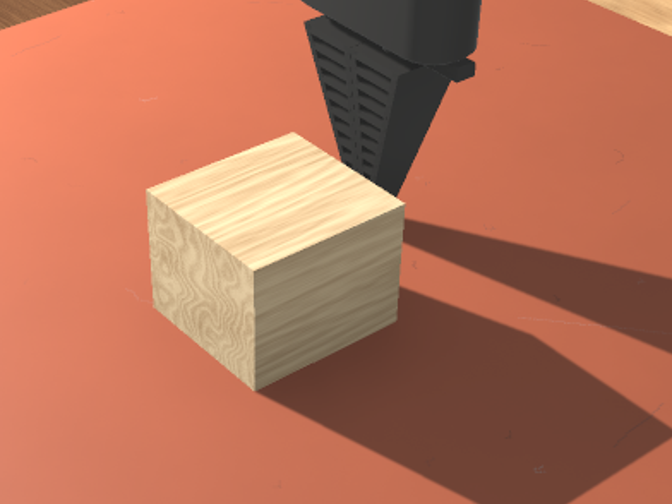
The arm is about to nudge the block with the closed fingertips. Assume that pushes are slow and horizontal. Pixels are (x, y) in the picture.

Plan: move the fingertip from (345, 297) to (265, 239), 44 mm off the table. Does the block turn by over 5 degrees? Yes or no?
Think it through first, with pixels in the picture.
In the picture, it goes mostly left.
The center of mass is at (274, 257). Projected to the push's height, it's at (274, 215).
The push's line passes below the center of mass.
Pushing left, below the center of mass, turns it clockwise.
Answer: Yes
